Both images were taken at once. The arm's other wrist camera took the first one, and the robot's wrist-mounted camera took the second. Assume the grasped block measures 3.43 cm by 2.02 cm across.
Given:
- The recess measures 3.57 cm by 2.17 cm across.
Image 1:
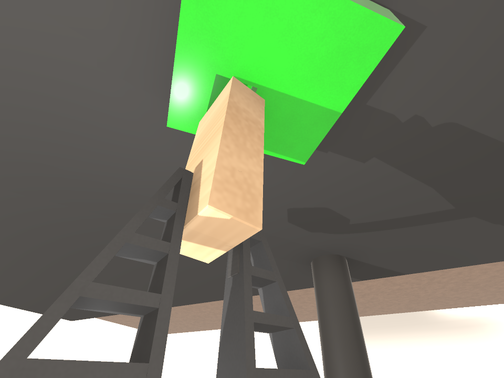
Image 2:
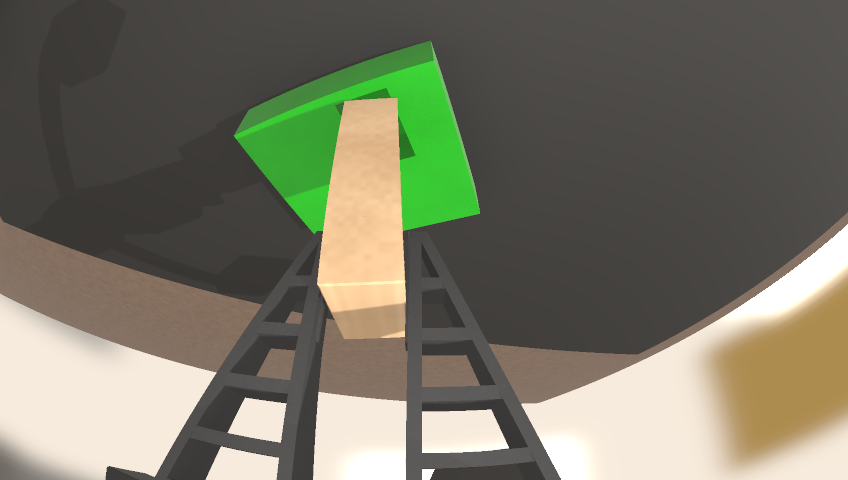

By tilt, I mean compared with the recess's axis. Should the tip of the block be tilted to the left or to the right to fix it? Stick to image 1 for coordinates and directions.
The tip should be tilted to the left.
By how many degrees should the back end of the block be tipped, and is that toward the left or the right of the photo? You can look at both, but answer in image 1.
1.6°, toward the right.
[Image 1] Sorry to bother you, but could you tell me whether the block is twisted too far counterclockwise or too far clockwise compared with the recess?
Clockwise
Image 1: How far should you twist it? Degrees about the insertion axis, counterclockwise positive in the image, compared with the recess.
+17.9
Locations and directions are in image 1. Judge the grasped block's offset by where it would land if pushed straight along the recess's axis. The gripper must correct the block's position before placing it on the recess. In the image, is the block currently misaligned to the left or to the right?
To the right
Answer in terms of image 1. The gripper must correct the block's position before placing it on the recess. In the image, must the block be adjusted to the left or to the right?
To the left
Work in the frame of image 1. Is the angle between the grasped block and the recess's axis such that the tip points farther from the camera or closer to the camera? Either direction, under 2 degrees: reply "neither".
neither
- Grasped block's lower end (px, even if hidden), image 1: [230, 110]
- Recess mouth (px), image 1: [227, 110]
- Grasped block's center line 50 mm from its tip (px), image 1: [219, 177]
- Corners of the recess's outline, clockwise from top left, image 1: [216, 73], [257, 88], [237, 139], [202, 129]
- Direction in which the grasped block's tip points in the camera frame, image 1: [0.04, -0.76, 0.65]
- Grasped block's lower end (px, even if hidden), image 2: [374, 134]
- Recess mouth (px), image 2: [377, 131]
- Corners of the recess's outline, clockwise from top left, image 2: [334, 105], [386, 87], [415, 155], [370, 168]
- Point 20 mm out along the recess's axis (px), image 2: [374, 162]
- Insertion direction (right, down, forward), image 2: [-0.04, -0.79, 0.61]
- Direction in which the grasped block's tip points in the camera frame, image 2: [-0.07, -0.80, 0.60]
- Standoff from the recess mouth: 0.6 mm
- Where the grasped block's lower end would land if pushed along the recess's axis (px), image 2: [374, 133]
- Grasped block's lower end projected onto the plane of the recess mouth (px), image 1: [230, 110]
